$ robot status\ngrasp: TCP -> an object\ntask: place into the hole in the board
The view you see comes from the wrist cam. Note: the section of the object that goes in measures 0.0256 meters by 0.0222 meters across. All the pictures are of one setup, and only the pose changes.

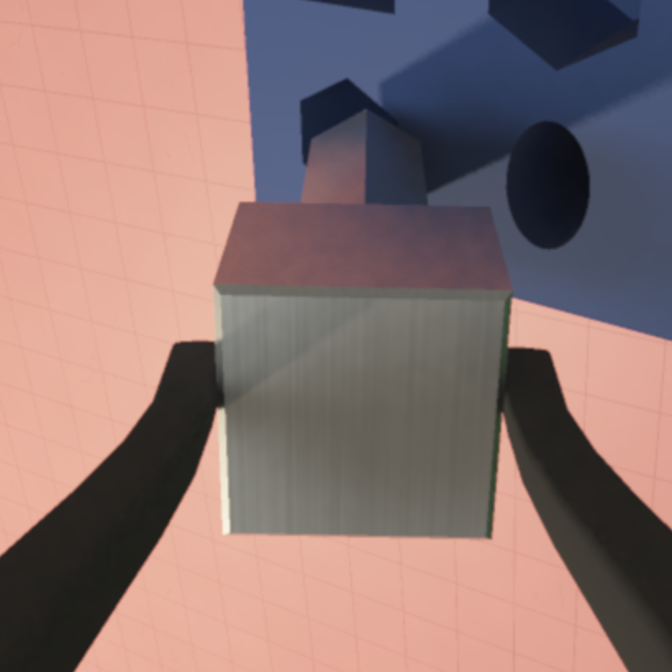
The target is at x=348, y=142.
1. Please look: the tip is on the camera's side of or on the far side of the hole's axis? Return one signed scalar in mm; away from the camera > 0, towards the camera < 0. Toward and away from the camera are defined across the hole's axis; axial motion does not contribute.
-5.4
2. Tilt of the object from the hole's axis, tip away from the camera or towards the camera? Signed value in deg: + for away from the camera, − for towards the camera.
30
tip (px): x=365, y=170
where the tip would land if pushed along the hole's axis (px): x=381, y=160

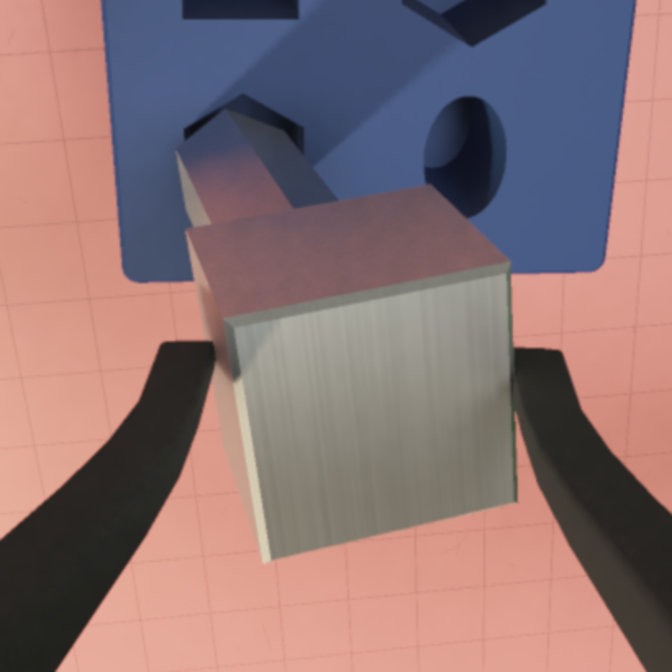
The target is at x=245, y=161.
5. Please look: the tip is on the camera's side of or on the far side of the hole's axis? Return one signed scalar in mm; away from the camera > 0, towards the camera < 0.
0.6
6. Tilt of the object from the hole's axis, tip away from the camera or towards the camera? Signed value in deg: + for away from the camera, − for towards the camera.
-1
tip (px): x=234, y=170
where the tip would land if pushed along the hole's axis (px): x=234, y=164

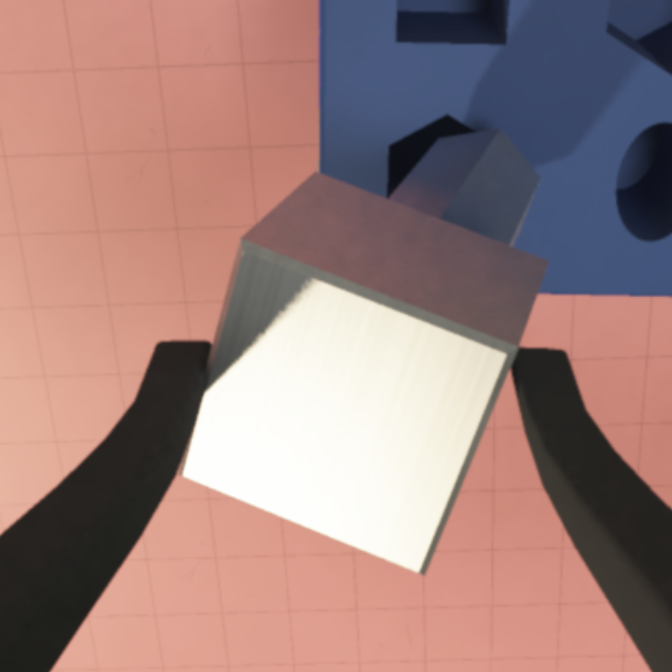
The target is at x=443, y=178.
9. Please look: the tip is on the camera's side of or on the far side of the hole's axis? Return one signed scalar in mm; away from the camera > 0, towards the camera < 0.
-0.7
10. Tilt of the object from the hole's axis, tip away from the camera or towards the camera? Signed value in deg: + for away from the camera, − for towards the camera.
5
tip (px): x=479, y=186
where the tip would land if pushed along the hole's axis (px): x=474, y=168

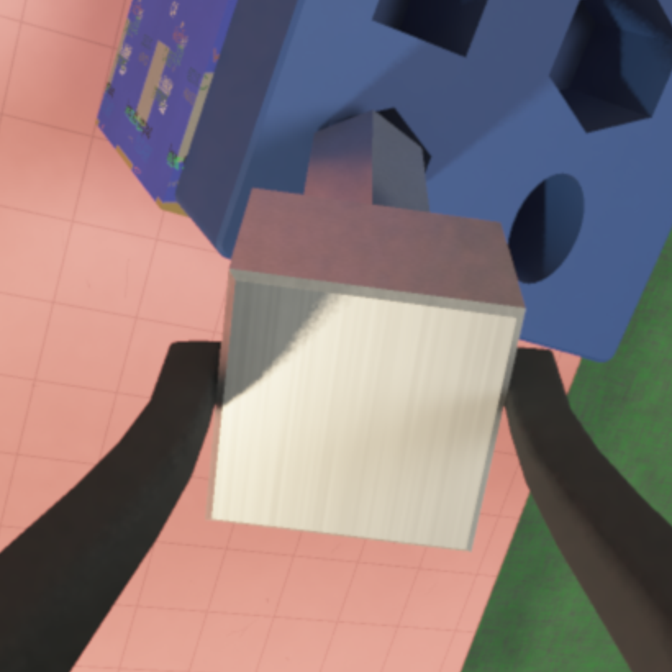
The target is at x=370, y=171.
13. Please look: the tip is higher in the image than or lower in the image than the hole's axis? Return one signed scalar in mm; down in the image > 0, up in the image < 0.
-1.5
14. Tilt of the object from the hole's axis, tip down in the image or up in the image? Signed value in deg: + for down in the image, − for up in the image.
-2
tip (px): x=363, y=170
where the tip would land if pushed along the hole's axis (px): x=356, y=165

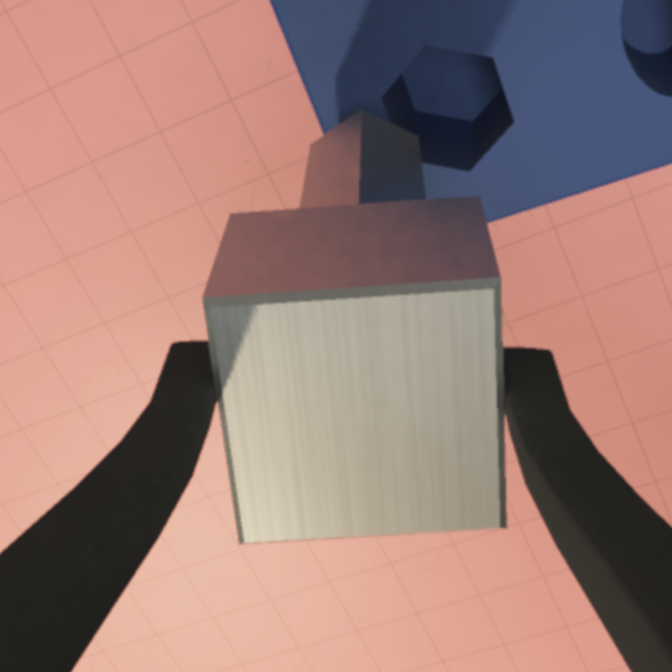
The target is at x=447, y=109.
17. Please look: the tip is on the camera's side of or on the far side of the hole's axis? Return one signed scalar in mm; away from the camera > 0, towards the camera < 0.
13.5
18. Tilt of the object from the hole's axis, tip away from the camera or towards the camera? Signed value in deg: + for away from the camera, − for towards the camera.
3
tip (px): x=366, y=170
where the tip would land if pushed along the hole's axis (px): x=370, y=156

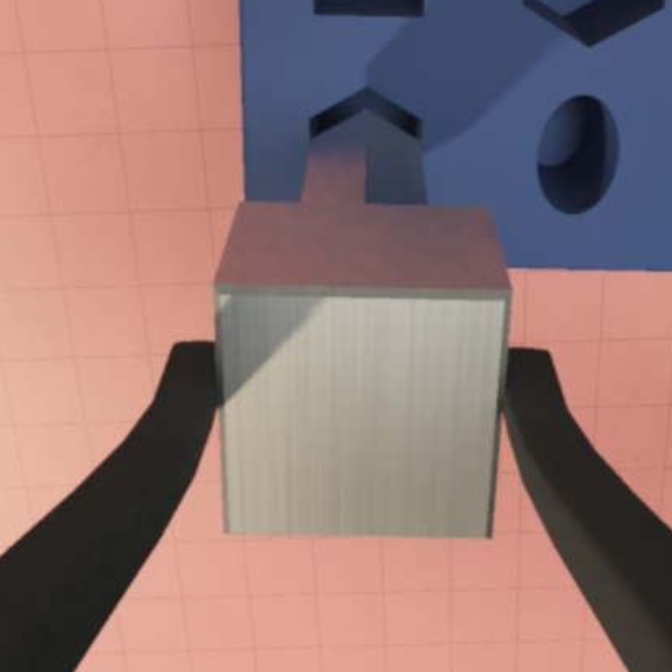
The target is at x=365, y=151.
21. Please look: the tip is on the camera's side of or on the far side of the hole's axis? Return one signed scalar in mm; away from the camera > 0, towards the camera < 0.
0.0
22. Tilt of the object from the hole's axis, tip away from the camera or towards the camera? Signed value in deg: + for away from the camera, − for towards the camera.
0
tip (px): x=365, y=170
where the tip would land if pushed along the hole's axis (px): x=365, y=151

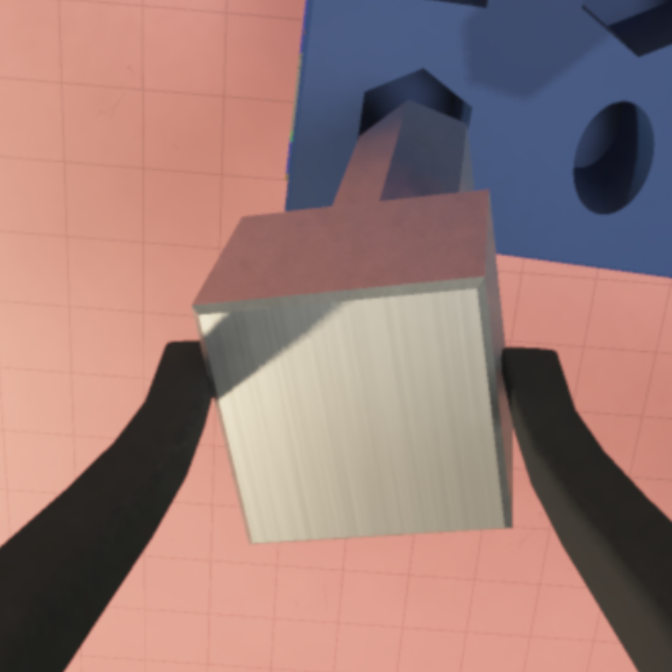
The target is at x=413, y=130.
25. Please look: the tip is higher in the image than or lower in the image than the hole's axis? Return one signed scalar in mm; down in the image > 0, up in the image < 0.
-0.7
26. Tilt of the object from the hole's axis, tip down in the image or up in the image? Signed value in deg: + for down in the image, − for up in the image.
-1
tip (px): x=416, y=160
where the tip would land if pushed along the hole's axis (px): x=412, y=127

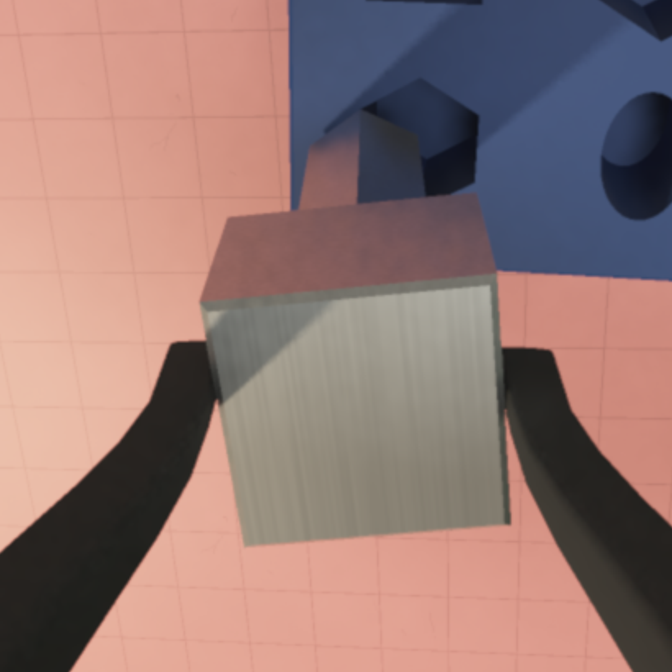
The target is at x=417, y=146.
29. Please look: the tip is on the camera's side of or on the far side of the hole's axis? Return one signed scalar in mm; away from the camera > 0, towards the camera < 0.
7.5
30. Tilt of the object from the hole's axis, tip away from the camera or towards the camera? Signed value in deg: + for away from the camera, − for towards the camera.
2
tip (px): x=366, y=170
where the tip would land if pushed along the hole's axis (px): x=368, y=167
